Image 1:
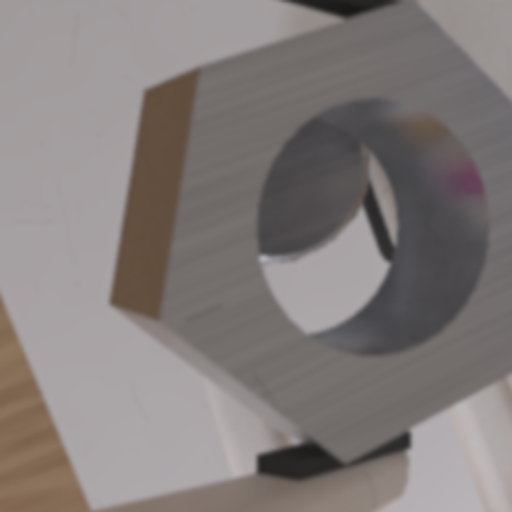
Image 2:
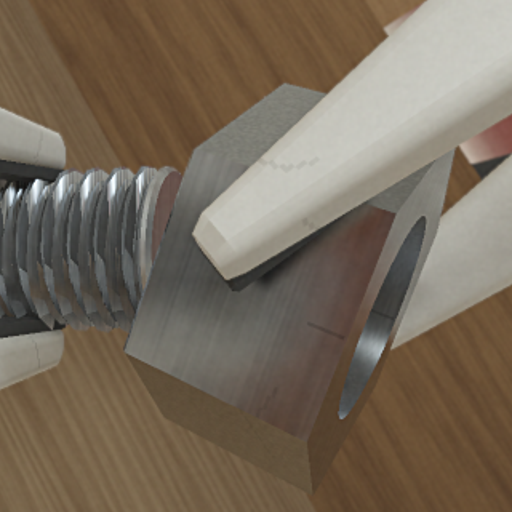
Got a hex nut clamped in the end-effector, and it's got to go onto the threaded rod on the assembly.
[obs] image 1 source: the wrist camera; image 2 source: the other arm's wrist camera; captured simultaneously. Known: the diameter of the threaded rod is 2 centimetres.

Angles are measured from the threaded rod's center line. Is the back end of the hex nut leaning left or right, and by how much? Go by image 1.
Right, 21°
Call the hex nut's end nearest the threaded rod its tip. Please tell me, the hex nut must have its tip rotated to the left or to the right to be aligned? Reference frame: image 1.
To the right.
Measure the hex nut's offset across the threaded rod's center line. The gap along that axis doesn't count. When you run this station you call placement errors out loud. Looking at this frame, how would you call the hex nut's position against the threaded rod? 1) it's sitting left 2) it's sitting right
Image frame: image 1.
2
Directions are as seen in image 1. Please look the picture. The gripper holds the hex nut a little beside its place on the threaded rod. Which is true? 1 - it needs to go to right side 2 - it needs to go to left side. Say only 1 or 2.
2
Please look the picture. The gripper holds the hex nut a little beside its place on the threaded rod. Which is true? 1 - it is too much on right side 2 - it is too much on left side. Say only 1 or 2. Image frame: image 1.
1
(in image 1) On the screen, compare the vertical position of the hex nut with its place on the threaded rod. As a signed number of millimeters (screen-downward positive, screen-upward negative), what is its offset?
+5.8 mm
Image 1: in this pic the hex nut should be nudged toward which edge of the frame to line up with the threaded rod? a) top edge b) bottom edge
a
